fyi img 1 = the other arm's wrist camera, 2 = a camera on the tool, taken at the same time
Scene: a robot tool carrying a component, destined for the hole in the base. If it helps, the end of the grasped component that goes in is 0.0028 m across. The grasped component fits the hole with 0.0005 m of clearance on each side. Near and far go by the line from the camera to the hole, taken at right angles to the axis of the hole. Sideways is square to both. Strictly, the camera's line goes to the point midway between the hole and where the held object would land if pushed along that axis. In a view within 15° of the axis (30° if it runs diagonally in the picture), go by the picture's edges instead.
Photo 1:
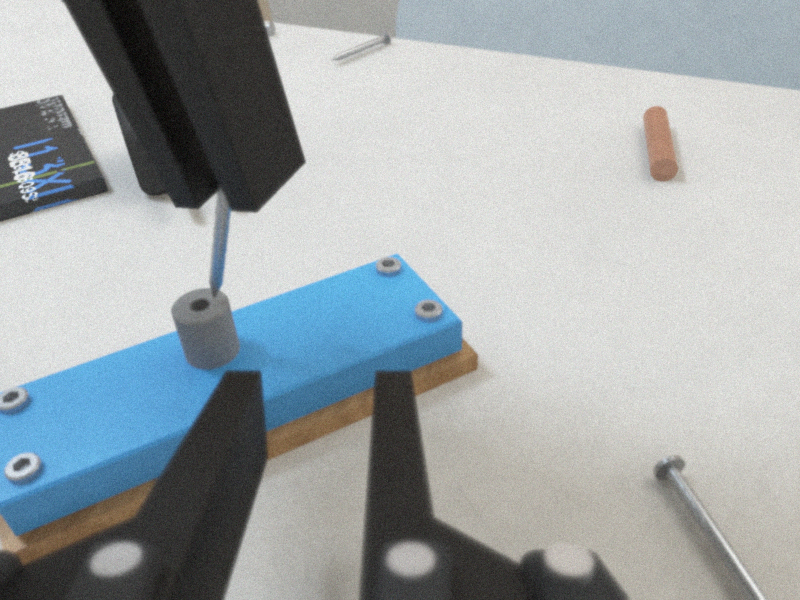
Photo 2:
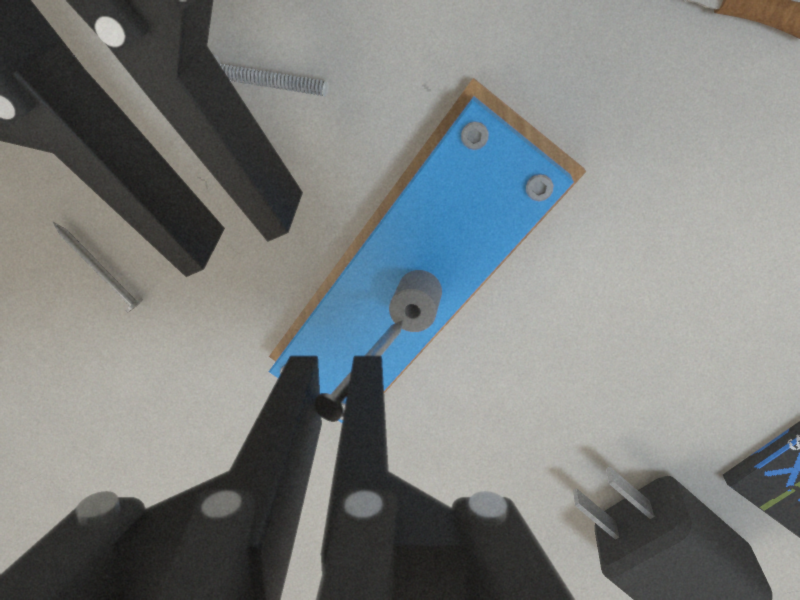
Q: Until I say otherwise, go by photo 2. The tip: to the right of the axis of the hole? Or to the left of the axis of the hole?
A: Left
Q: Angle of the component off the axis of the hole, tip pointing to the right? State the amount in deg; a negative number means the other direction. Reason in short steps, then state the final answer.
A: Tip at (402, 320)
30 mm back along its center line: (339, 394)
If it were straight, that would be at (376, 389)
The difference has a component of 32.9 px to the left
At about 5.07 px/mm, that's 32.9 / 5.07 = 6.5 mm
Its back end leans asin(6.5 / 30) = 13° that way, so its tip points to the right
So: 13
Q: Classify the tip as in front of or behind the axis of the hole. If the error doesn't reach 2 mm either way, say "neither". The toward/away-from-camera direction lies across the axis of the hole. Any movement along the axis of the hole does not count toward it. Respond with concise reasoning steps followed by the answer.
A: Photo 2: tip at (402, 320), hole at (412, 311)
Photo 1: tip at (214, 297), hole at (199, 304)
Let g be the gap along the axis, d the offset away from photo 2's camera, and s the offset to the right in photo 2
s ≈ -1.3 mm
In photo 2 it looks 2.9 mm out along the axis: 0.46 g + 0.89 d + 0.01 s = 2.9
In photo 1 it looks 0.6 mm out along the axis: 0.79 g + 0.25 d + 0.55 s = 0.6
Solving: g = 0.8 mm, d = 2.9 mm
So: Behind
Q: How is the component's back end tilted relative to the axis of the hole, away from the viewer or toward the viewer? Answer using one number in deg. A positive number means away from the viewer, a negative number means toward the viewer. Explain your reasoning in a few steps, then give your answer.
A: Tip at (402, 320)
30 mm back along its center line: (339, 394)
If it were straight, that would be at (376, 389)
The difference has a component of 21.8 px away from the viewer
At about 4.13 px/mm, that's 21.8 / 4.13 = 5.3 mm
Its back end leans asin(5.3 / 30) = 10° that way, so its tip points toward the viewer
So: 10
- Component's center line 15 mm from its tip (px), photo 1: (220, 239)
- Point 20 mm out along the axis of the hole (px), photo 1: (176, 221)
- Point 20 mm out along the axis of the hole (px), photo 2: (397, 352)
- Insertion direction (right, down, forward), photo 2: [0.18, -0.41, 0.89]
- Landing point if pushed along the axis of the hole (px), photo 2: (403, 319)
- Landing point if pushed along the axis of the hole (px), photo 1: (215, 300)
